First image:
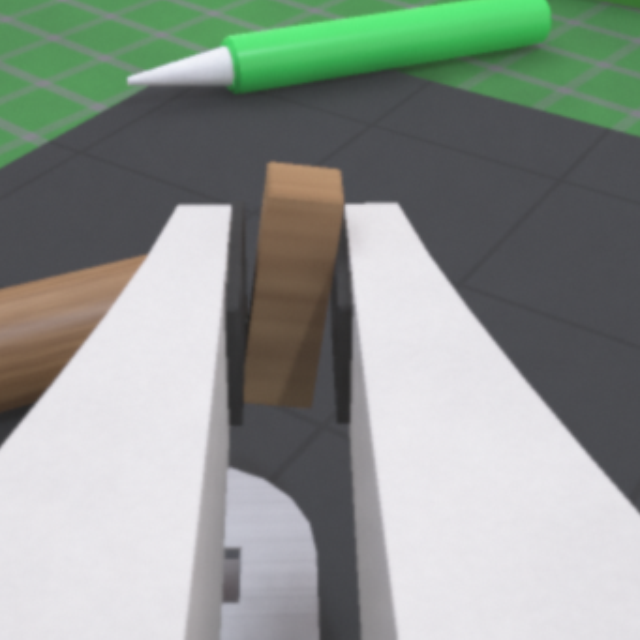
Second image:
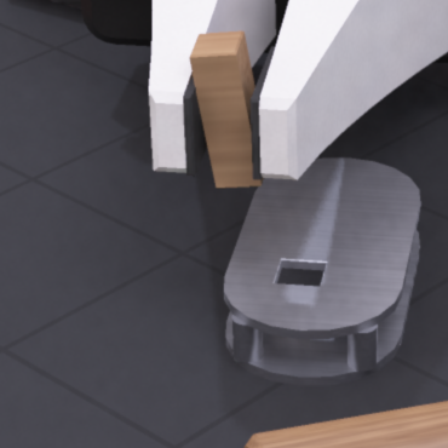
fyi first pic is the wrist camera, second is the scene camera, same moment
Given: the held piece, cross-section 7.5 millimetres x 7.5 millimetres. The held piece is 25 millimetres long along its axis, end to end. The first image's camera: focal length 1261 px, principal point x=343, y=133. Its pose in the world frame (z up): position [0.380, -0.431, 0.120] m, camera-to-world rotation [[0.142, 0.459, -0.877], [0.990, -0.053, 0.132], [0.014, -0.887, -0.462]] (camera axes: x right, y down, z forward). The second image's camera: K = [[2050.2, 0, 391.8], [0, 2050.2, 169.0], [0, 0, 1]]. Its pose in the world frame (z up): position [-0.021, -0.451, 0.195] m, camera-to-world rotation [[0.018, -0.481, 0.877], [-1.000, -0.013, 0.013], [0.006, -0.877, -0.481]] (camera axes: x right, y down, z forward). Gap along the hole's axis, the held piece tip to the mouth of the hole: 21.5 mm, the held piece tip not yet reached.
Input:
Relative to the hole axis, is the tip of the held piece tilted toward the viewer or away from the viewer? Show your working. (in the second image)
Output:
If it were straight, the held piece would be seen about 61° from end-on
It's seen about 59° from end-on
Its back end leans 61 - 59 = 2° toward the viewer, so its tip points away from the viewer
Final answer: Away

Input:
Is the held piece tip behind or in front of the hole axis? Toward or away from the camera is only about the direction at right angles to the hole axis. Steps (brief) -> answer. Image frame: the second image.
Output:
The second image: tip at x=243, y=175, hole at x=300, y=272
The first image: tip at x=275, y=386, hole at x=203, y=575
Let g be the gap along the axis, d the offset away from the second image's camera, and s the offset to the right in the second image
s ≈ -9.1 mm
In the second image it looks 16.0 mm out along the axis: 0.85 g + 0.52 d + 0.01 s = 16.0
In the first image it looks 18.5 mm out along the axis: 0.69 g - 0.72 d - 0.06 s = 18.5
Solving: g = 21.6 mm, d = -4.3 mm
Final answer: In front

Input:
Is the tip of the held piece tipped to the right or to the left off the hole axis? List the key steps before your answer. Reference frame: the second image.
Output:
Tip at x=243, y=175
20 mm back along its center line: x=221, y=69
If it were straight, that would be at x=239, y=65
The difference has a component of 17.6 px to the left
At about 6.33 px/mm, that's 17.6 / 6.33 = 2.8 mm
Its back end leans asin(2.8 / 20) = 8° that way, so its tip points to the right
Final answer: Right

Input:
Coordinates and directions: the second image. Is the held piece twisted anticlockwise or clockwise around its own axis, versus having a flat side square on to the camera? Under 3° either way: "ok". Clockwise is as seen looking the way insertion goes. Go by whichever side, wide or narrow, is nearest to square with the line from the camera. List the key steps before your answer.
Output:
Across its tip, its midline runs from x=220, y=176 to x=265, y=174
Square to the camera, that would run from x=220, y=180 to x=265, y=171
So it's rolled about 16° clockwise
Final answer: Clockwise
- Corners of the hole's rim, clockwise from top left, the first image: x=171, y=549, x=239, y=548, x=237, y=602, x=165, y=603
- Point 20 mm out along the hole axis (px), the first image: x=196, y=435
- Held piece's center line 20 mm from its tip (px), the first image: x=299, y=223
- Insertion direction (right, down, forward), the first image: [-0.01, 0.89, 0.46]
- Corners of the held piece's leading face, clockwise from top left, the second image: x=224, y=164, x=269, y=162, x=261, y=187, x=216, y=189
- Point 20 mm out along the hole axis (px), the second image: x=298, y=169
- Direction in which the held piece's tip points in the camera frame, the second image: [0.13, 0.84, 0.52]
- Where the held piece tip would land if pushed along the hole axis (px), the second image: x=246, y=287
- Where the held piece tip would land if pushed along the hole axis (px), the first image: x=277, y=534
